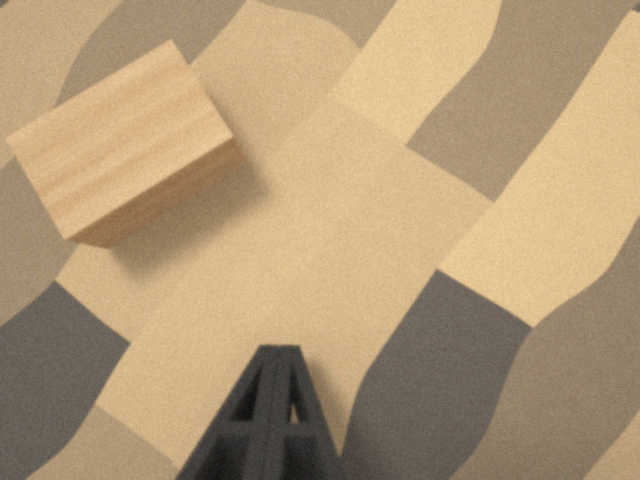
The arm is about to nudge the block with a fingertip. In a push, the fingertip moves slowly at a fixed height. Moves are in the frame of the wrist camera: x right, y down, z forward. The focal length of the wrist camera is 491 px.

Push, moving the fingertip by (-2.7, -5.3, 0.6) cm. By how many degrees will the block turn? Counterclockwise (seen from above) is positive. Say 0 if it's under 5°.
27
